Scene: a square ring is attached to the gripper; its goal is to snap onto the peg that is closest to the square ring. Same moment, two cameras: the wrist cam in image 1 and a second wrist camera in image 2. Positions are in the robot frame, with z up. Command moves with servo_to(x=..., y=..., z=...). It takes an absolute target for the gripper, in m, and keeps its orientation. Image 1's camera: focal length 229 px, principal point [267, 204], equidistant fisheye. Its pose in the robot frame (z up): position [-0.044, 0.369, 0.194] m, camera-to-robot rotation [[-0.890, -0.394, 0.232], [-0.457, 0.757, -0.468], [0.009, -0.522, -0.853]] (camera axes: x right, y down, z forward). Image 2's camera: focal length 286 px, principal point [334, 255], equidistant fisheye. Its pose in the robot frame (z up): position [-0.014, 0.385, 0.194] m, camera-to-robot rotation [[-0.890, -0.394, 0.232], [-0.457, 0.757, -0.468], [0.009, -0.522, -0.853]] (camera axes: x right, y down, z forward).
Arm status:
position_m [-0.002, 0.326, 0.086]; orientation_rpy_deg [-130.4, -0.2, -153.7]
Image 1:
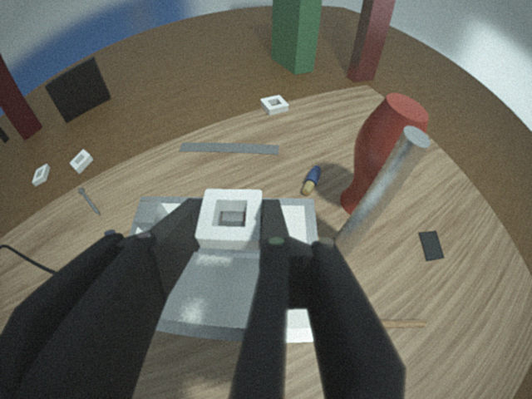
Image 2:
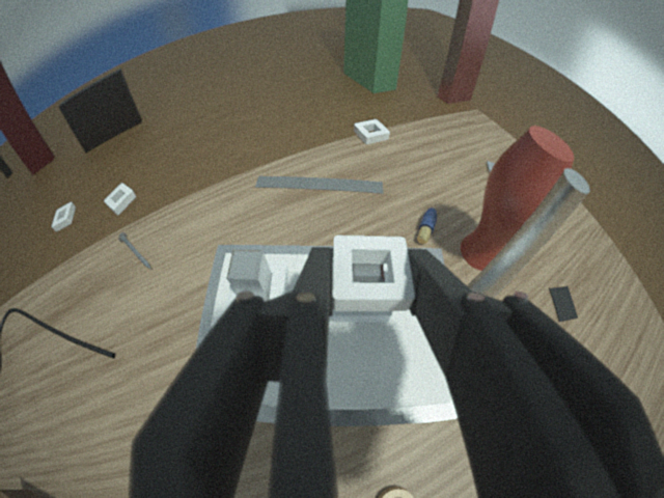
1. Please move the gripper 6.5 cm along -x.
servo_to(x=-0.067, y=0.326, z=0.086)
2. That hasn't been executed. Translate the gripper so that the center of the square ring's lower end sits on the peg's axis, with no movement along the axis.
servo_to(x=0.002, y=0.319, z=0.086)
